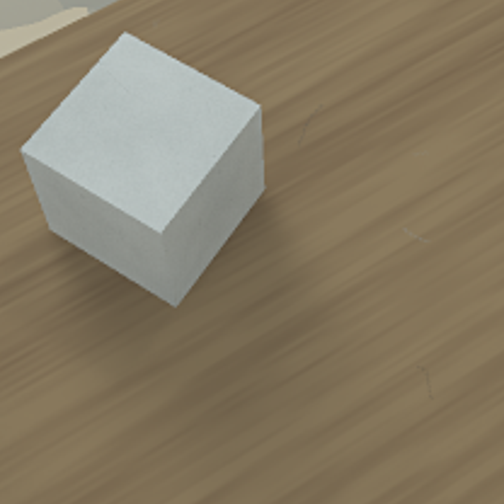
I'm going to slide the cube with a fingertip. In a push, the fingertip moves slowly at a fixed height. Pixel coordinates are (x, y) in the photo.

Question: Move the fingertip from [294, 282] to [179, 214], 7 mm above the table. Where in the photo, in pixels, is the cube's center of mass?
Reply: [150, 170]

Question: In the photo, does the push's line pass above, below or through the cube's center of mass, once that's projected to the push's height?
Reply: Through it

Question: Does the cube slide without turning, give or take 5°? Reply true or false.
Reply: true
